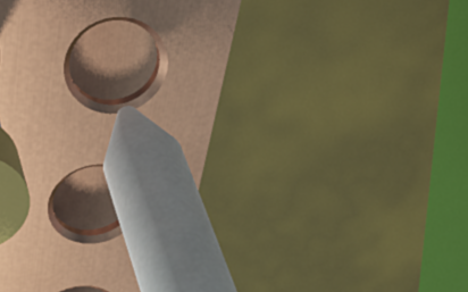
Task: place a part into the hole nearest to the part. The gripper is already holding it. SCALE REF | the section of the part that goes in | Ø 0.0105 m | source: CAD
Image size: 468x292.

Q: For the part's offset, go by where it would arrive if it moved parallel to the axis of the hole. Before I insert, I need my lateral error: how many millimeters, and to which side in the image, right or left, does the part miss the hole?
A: 1.5 mm, left
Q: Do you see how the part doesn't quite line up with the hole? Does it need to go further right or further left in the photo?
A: It needs to go further right.
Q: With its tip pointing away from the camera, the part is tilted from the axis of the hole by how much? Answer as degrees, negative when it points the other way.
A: -11
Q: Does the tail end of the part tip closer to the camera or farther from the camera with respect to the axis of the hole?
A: farther
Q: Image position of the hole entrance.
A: [116, 67]
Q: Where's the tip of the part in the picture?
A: [126, 113]
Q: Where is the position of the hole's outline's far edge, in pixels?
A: [133, 103]
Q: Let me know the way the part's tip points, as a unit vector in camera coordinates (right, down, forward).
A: [-0.31, -0.76, 0.57]
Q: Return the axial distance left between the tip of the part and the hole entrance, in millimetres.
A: 12.8 mm
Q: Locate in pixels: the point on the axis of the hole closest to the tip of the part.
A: [137, 110]
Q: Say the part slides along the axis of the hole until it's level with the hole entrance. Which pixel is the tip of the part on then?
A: [106, 69]
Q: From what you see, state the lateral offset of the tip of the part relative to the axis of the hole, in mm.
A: 1.5 mm
